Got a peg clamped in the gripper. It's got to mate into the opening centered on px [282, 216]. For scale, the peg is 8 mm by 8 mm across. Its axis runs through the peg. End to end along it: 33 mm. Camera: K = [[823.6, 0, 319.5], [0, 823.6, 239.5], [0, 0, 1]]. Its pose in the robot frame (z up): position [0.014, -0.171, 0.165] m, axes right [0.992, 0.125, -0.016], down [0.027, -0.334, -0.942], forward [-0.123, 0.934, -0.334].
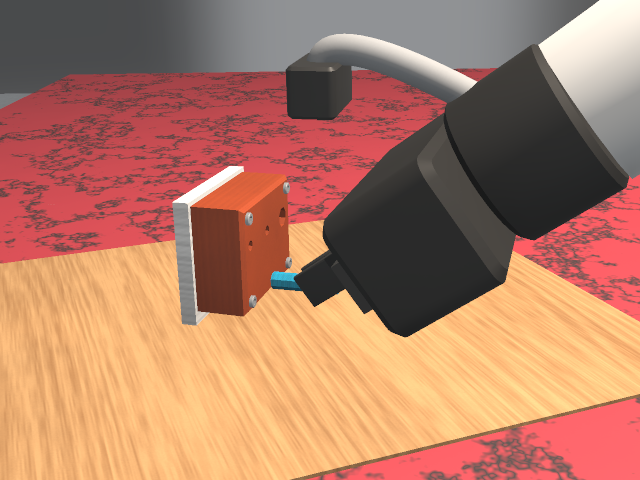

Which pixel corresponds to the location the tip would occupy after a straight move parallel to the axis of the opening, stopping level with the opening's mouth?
(273, 280)

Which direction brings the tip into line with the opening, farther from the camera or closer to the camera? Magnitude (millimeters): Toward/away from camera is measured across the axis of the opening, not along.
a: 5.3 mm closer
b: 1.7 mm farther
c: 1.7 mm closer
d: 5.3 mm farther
d

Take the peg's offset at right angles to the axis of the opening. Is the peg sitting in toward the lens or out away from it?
in

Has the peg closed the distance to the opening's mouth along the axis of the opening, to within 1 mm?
Yes

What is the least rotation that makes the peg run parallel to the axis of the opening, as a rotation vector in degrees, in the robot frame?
[0, 1, 0]

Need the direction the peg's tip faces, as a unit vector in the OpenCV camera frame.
[-0.96, -0.07, 0.28]

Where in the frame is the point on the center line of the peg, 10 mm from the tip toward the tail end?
(292, 281)

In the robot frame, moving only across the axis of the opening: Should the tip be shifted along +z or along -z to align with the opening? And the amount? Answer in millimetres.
27.7 mm +z

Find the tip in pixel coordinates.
(273, 280)

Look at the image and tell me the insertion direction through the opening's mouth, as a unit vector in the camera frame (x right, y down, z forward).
[-0.96, -0.08, 0.28]

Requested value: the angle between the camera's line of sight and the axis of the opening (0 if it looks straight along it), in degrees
71

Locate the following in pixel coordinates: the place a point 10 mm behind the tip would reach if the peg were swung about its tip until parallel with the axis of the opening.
(292, 281)

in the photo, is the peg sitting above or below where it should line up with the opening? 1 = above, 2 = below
2

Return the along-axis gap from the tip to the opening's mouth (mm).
0.2
